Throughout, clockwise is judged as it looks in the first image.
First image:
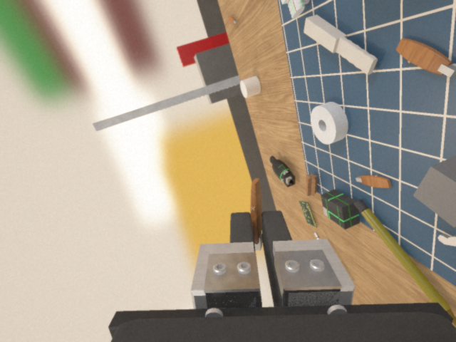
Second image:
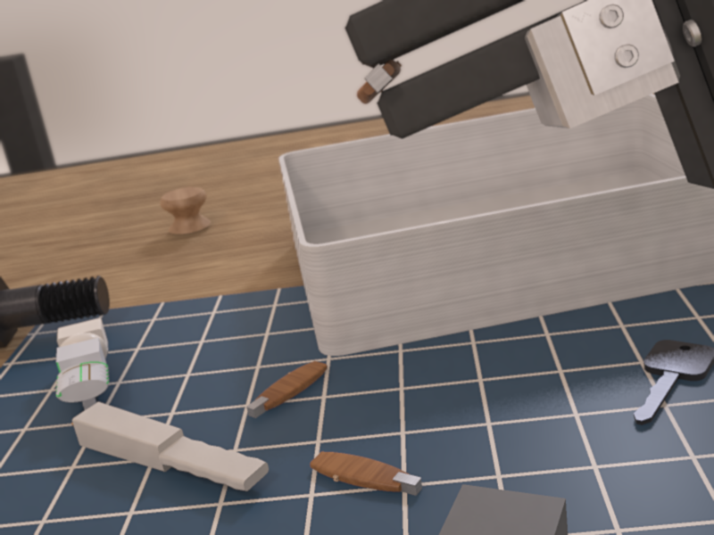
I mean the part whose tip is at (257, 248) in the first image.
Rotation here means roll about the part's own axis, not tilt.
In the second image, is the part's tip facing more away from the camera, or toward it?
Toward

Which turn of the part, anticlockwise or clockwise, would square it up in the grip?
Anticlockwise
